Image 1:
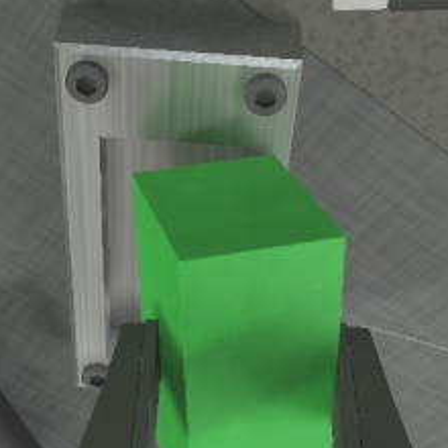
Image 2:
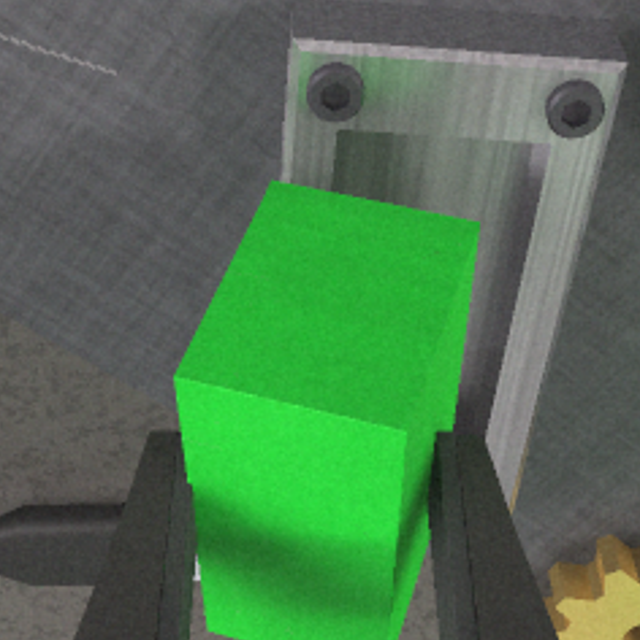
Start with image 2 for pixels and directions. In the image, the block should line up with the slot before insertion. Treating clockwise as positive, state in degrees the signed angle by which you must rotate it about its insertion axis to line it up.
+3.2°
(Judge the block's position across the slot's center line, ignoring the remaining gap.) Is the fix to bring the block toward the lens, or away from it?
Away from the lens, 1 mm.
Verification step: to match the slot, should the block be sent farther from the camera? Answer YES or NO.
YES
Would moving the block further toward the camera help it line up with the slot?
No
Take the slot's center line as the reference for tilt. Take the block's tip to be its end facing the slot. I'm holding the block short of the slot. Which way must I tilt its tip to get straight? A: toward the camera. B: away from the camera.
B
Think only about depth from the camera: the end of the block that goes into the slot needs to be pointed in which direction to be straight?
Away from the camera
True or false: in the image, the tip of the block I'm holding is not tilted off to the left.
True
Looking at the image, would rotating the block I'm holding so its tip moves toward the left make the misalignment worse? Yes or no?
No
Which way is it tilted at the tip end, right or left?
right
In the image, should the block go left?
No
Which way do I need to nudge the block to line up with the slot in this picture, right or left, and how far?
Right, 7 mm
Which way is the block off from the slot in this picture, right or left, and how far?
Left, 7 mm
